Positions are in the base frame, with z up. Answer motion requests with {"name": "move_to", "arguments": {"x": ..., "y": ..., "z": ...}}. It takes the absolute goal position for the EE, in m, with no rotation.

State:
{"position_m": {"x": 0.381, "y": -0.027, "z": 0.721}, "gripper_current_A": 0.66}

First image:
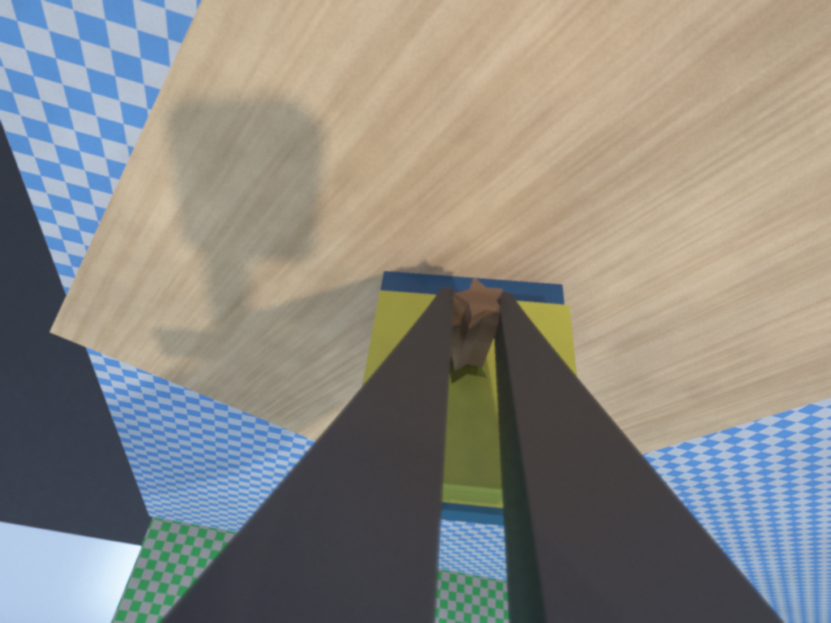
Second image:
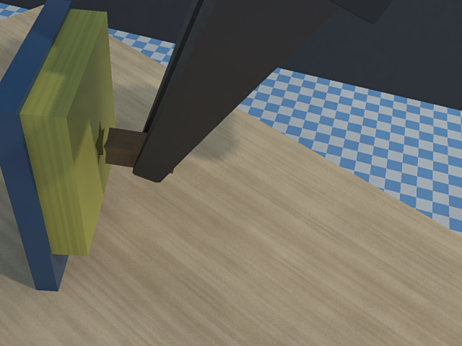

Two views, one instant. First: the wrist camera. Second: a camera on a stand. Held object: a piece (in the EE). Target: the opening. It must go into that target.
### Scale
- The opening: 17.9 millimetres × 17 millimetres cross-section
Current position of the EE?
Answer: {"x": 0.381, "y": -0.027, "z": 0.721}

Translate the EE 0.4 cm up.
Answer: {"name": "move_to", "arguments": {"x": 0.381, "y": -0.027, "z": 0.725}}
